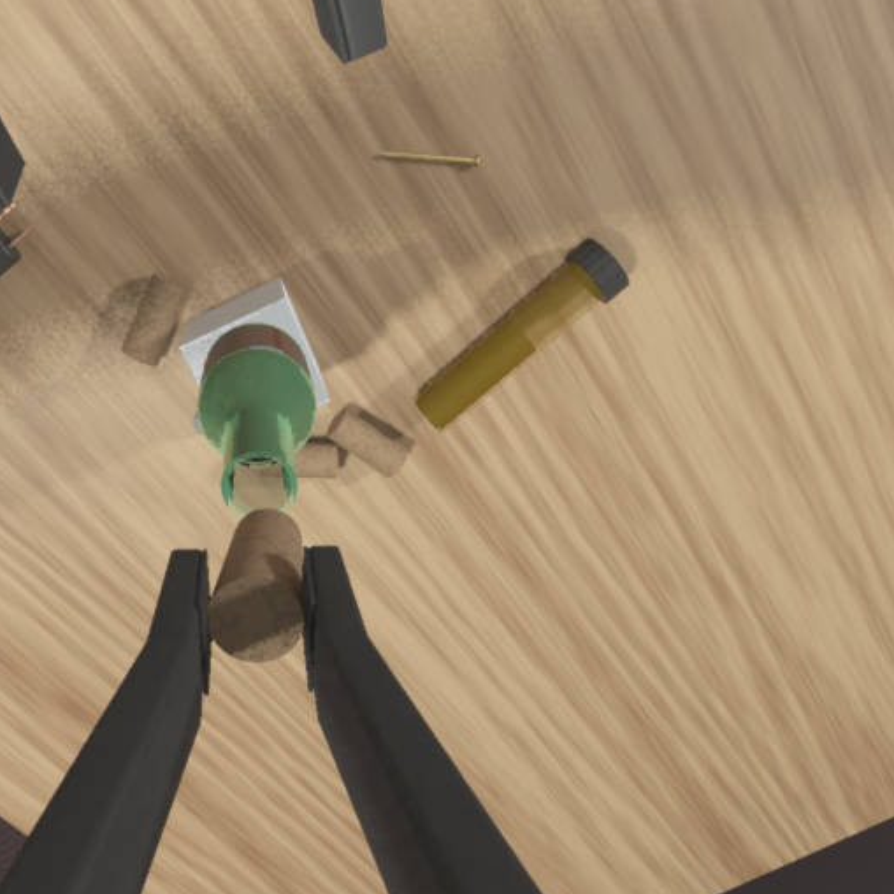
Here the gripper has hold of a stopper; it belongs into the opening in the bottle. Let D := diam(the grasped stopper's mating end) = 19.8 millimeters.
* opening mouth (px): [259, 487]
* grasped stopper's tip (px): [267, 540]
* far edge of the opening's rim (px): [260, 516]
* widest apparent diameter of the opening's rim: 65 px
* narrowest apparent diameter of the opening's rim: 59 px
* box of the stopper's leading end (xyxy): [234, 508, 301, 570]
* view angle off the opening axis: 24°
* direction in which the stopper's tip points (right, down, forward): [0.07, -0.37, 0.93]
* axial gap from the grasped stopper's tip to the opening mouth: 41 mm
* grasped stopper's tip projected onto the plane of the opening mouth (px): [264, 478]
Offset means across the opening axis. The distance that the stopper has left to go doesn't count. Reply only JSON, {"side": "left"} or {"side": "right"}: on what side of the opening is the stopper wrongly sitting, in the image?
{"side": "right"}
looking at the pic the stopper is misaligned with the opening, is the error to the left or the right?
to the right
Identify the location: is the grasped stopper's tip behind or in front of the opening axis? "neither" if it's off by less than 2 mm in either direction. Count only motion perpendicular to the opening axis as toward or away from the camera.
in front
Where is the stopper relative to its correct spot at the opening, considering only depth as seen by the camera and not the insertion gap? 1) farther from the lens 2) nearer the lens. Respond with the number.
2
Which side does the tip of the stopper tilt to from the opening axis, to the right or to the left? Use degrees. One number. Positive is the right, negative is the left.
5
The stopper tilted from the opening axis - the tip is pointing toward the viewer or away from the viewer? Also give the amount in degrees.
away, 5°
